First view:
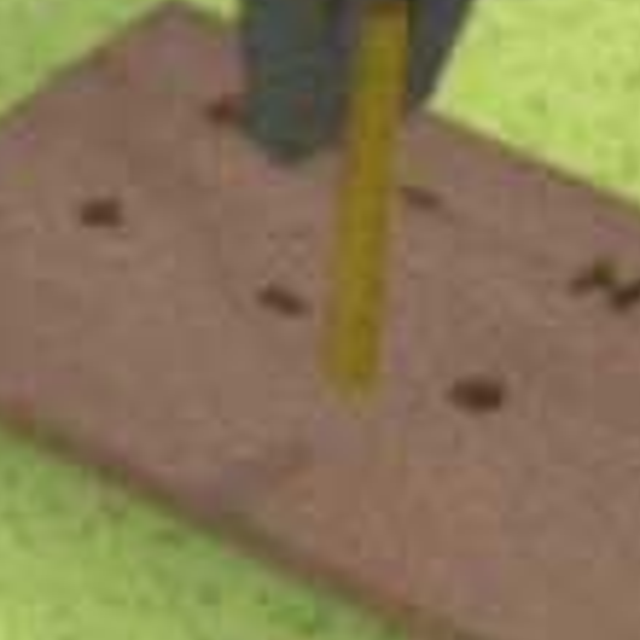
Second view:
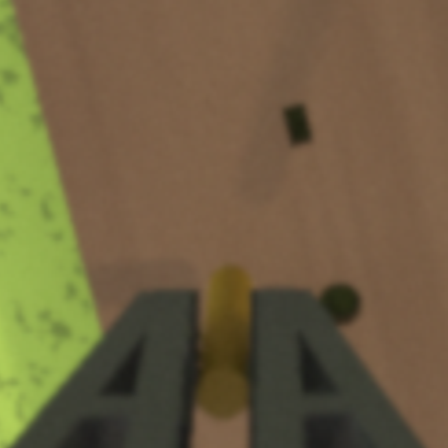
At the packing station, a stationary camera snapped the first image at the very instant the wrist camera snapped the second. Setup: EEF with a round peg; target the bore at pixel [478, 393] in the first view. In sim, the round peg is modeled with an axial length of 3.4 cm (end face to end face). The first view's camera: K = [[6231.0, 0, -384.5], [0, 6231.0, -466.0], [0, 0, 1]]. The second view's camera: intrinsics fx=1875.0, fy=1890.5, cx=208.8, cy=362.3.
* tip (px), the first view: [349, 375]
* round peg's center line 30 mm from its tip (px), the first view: [374, 46]
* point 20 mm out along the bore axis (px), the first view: [492, 179]
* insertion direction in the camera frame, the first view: [0.01, 0.87, 0.49]
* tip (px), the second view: [230, 286]
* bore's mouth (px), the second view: [339, 304]
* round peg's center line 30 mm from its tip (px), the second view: [223, 380]
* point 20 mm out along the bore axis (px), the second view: [345, 361]
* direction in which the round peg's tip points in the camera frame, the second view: [0.03, -0.29, 0.96]
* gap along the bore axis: 5 mm
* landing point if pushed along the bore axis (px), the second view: [232, 274]
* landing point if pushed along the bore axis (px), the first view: [346, 424]
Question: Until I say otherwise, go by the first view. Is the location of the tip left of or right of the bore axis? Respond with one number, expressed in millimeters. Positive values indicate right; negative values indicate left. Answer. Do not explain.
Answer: -10
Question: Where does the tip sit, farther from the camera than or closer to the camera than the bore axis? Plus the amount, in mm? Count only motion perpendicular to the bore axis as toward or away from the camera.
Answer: closer, 5 mm
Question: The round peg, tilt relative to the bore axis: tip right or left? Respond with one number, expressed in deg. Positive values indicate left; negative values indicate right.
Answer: 1
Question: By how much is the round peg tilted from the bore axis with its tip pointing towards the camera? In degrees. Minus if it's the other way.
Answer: 0
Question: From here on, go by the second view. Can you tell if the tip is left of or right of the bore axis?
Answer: left
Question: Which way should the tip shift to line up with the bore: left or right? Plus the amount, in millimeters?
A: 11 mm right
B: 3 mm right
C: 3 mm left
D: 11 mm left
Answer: A
